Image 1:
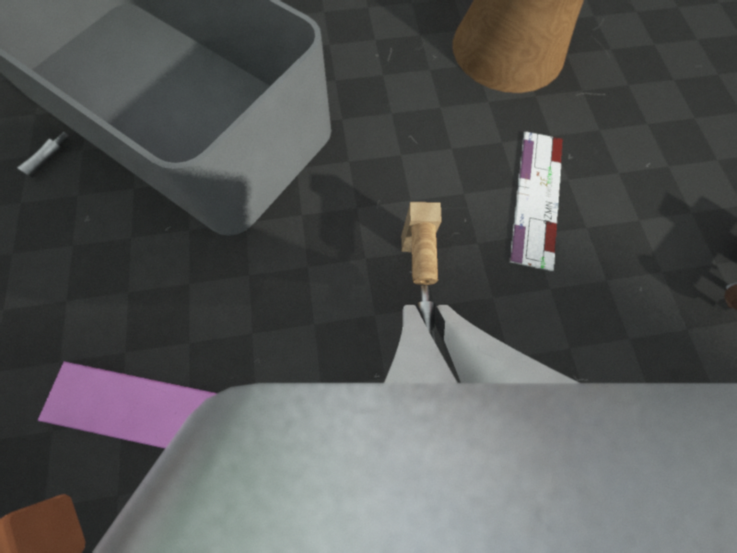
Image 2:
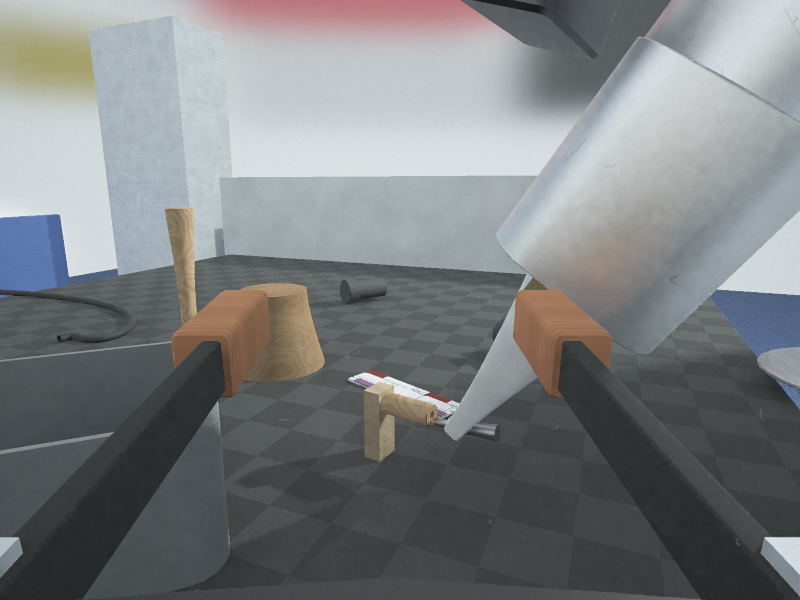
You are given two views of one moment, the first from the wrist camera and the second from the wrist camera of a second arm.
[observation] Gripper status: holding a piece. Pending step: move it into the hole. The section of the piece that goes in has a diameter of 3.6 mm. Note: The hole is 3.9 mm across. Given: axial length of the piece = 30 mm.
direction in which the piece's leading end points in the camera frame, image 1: [0.00, -0.92, 0.39]
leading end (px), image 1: (424, 286)
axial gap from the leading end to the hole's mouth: 1.3 mm
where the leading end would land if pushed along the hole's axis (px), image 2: (432, 420)
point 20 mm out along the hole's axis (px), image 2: (471, 426)
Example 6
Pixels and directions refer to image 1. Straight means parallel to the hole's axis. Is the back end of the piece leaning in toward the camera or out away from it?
toward
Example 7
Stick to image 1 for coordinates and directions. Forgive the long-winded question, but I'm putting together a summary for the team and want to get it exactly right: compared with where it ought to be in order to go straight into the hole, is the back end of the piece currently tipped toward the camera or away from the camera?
Toward
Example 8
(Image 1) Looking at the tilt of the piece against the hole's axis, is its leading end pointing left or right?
left
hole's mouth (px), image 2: (432, 415)
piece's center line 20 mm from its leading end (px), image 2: (474, 429)
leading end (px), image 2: (434, 421)
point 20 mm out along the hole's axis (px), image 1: (426, 328)
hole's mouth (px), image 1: (425, 281)
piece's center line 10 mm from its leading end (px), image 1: (425, 308)
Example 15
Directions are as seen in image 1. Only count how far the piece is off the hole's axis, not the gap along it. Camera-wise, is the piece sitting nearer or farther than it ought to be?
farther
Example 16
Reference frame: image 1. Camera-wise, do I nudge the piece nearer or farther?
nearer
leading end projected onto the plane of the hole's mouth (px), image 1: (424, 283)
